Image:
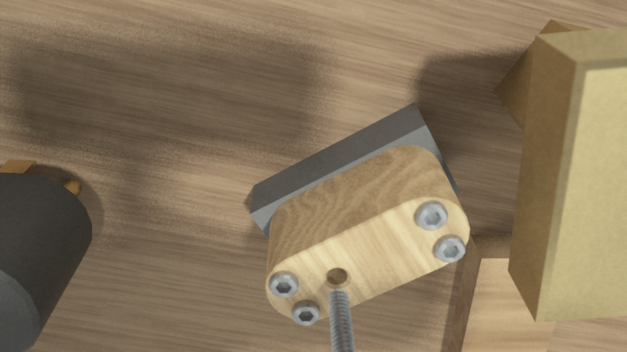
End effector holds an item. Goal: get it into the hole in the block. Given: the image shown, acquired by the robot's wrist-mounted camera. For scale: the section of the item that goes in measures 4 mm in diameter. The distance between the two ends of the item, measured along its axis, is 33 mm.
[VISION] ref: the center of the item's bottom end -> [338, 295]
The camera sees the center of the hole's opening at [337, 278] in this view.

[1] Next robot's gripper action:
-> It's lined up and straight, so slide it straight in.
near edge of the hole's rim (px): [336, 270]
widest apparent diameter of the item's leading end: 20 px
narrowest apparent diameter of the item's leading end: 15 px
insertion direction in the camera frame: [-0.02, -0.49, 0.87]
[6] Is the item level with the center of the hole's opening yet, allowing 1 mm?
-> no
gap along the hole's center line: 5.0 mm
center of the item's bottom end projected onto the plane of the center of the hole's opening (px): [336, 278]
